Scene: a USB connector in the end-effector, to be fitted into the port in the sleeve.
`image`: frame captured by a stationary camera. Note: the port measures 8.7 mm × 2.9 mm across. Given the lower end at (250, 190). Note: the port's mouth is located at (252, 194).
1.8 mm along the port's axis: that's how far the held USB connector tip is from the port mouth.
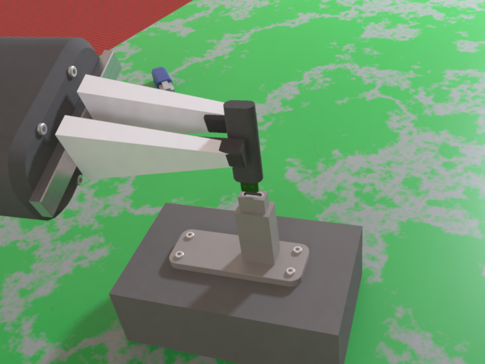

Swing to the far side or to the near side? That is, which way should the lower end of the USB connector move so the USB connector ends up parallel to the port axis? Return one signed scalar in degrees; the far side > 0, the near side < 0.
2
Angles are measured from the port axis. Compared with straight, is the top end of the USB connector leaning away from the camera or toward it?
Away
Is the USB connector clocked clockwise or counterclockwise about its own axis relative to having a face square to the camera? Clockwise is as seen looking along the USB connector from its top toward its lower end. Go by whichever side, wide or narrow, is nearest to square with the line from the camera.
clockwise
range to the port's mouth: 25.9 cm
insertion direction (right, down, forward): [0.12, 0.78, 0.61]
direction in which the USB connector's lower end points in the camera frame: [0.11, 0.80, 0.59]
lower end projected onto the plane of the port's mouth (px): (250, 194)
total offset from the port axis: 1.1 mm
